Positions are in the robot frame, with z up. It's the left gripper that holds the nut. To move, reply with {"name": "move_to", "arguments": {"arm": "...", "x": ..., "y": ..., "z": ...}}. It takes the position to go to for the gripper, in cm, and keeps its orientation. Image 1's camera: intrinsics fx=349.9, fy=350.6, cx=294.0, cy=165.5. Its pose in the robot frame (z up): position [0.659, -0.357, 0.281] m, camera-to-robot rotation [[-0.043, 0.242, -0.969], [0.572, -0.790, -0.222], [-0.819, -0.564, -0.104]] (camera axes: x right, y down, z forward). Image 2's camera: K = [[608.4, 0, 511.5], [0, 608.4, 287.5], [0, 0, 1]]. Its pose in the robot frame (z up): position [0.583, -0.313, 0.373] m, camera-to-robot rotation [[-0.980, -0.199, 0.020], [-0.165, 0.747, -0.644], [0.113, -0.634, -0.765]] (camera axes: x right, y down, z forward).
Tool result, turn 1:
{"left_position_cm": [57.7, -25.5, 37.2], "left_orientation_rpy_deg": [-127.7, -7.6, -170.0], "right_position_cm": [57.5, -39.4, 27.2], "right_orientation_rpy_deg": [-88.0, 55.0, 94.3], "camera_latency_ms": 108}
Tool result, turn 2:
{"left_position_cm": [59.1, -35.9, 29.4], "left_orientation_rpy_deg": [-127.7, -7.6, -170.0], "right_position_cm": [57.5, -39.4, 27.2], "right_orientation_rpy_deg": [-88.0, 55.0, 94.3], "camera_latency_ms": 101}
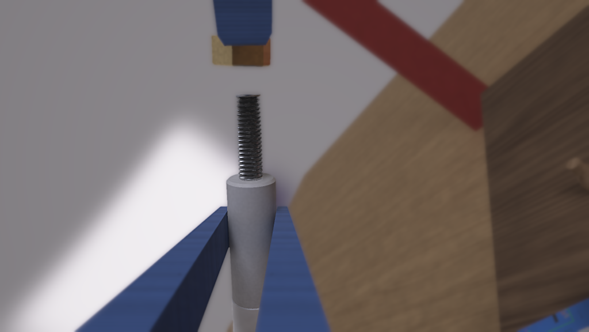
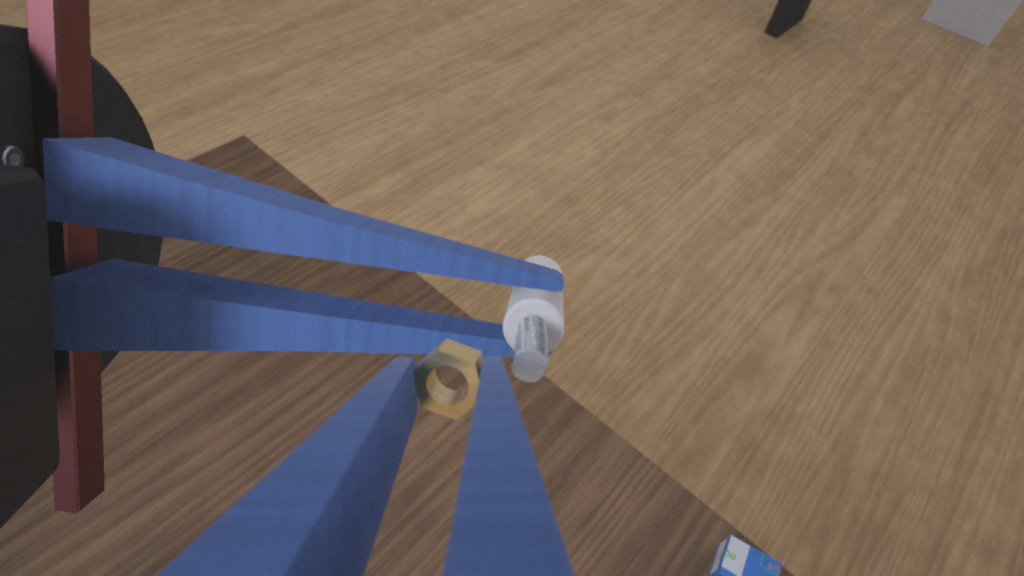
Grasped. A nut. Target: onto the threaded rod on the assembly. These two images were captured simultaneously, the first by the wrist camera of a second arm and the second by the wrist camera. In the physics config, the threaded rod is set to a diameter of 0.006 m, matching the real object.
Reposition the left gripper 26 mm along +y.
{"name": "move_to", "arguments": {"arm": "left", "x": 59.1, "y": -33.3, "z": 29.4}}
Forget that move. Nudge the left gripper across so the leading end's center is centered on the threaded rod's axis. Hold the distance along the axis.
{"name": "move_to", "arguments": {"arm": "left", "x": 58.0, "y": -36.0, "z": 29.5}}
